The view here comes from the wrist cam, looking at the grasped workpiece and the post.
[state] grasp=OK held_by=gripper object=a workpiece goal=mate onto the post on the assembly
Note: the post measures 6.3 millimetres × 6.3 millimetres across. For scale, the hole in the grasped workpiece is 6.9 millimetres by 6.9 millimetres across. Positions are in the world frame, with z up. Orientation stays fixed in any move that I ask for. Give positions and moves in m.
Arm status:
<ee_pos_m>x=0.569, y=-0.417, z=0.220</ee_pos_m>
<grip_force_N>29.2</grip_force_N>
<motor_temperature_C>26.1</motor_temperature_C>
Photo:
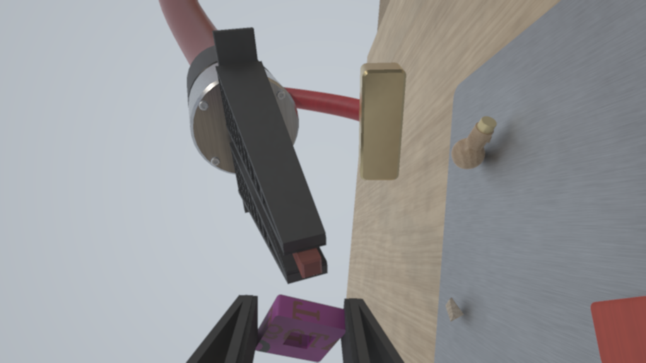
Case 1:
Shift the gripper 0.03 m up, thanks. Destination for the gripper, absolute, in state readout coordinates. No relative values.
x=0.569, y=-0.417, z=0.250
